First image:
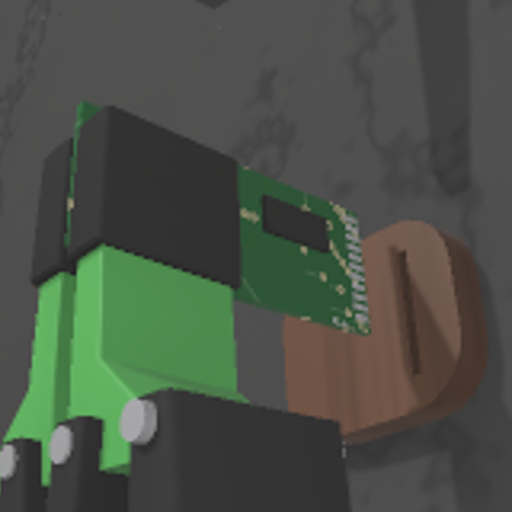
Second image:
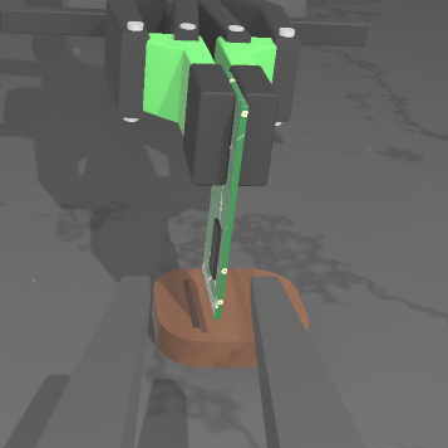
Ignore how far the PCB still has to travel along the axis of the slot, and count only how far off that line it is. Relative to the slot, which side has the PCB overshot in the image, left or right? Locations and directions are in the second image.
Right
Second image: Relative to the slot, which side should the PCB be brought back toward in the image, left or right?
Left
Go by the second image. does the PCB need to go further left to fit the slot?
yes
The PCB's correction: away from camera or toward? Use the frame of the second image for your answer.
Away from the camera.
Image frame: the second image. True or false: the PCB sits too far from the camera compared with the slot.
False
